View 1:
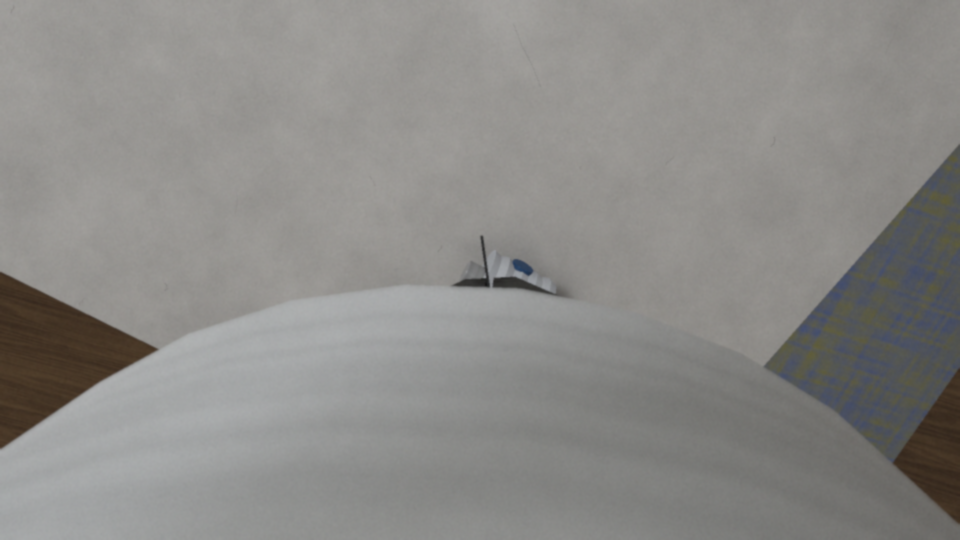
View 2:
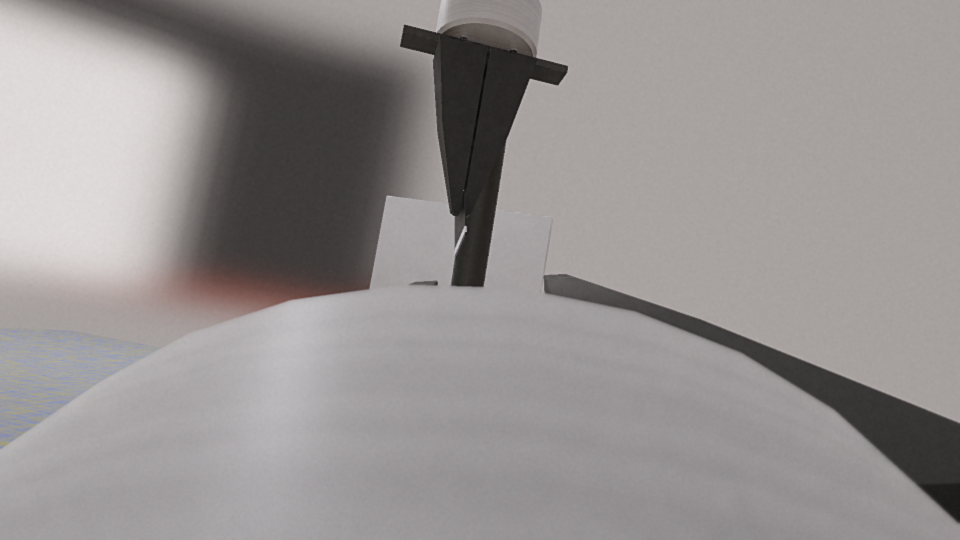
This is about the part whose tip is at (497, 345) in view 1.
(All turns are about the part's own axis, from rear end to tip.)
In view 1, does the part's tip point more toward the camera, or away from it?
away
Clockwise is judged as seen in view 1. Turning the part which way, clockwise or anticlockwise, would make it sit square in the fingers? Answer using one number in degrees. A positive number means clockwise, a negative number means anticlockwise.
5
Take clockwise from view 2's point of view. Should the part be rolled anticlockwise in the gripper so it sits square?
yes
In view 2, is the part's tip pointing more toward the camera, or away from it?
toward
